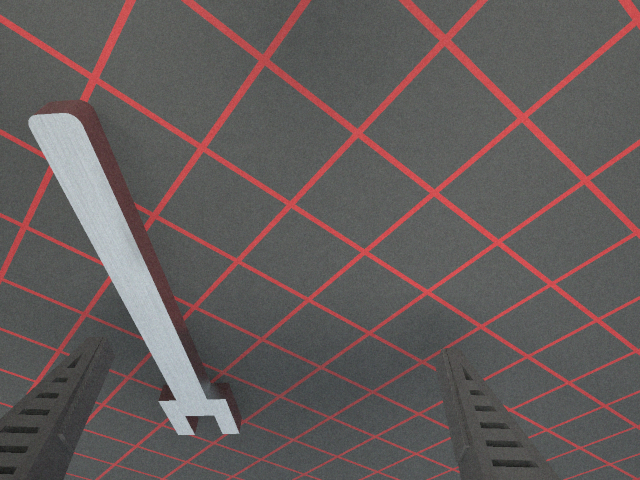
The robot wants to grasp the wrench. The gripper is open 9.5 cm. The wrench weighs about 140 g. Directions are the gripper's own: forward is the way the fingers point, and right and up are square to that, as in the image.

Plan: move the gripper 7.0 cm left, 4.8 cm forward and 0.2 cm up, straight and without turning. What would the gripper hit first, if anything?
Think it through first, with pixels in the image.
Path of the gripper's tip: (275, 351) to (96, 232)
Height above the table: 2.9 cm to -1.9 cm
After 5.2 cm, a finger hits the table at (296, 268).
Answer: The table

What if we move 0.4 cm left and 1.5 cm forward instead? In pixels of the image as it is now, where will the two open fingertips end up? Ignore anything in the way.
(115, 306) and (416, 316)

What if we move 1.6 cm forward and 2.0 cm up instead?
(113, 259) and (442, 270)

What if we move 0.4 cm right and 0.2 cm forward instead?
(129, 340) and (451, 350)

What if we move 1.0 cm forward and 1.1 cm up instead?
(115, 294) and (438, 305)
